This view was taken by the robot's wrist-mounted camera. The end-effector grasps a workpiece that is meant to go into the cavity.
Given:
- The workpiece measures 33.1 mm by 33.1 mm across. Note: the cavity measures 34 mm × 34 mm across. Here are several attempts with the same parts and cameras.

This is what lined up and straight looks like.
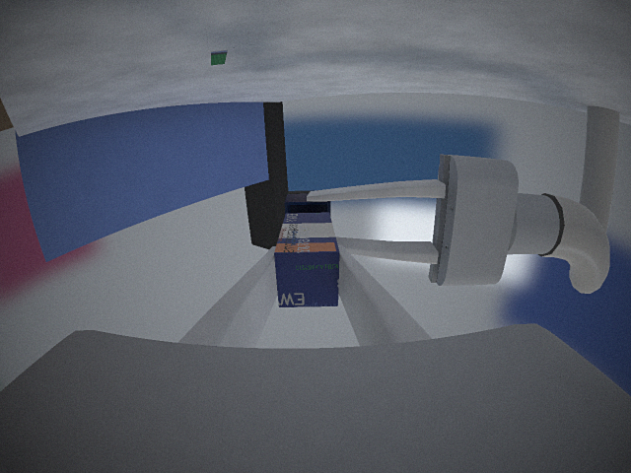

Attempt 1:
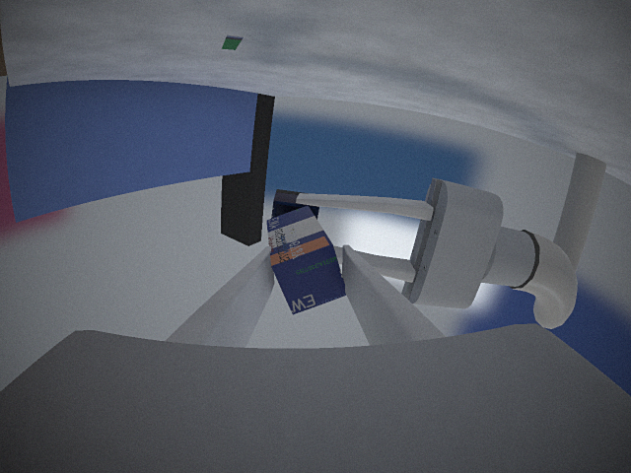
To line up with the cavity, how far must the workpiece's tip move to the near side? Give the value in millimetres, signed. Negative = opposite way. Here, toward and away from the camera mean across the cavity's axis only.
-3

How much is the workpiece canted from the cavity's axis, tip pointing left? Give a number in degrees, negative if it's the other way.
+7

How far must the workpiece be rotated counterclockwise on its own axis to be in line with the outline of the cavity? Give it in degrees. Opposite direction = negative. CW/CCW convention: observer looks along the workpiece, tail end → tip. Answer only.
-26

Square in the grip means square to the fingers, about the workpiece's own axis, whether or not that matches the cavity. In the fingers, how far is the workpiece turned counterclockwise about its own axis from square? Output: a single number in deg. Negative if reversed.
+16

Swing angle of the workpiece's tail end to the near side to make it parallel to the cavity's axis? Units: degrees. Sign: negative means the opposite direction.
+1
